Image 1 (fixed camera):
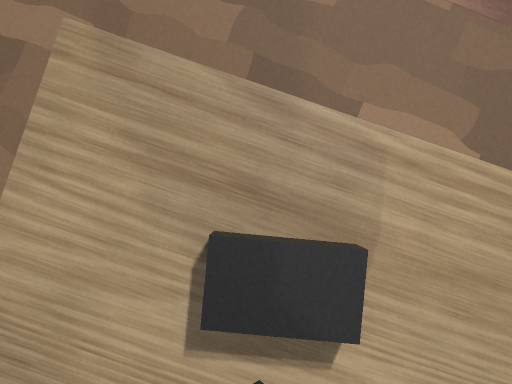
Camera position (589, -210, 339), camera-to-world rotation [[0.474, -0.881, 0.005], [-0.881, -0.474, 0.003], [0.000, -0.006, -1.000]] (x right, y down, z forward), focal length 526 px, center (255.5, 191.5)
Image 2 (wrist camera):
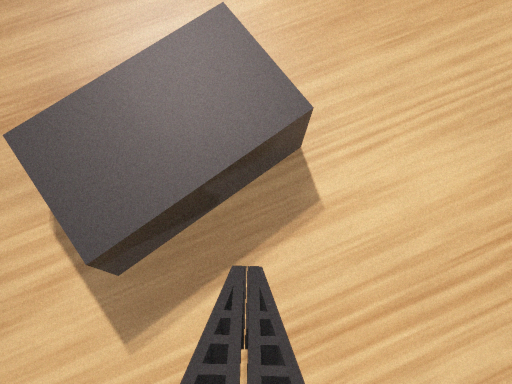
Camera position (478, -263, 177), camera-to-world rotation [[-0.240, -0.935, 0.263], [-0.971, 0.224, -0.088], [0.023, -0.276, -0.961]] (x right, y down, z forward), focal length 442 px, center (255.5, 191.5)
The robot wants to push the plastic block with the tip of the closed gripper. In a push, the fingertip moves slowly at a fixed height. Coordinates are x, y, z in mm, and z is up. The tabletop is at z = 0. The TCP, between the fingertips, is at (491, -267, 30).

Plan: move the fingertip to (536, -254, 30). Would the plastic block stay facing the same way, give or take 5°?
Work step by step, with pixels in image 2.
The push goes from (246, 275) to (181, 159).
In image 2, it goes mostly up.
The center of mass is at (169, 141). Projected to the push's height, it's at (164, 129).
The push's line passes through the center of mass.
Pushing up, through the center of mass, slides it with almost no turn.
Answer: Yes
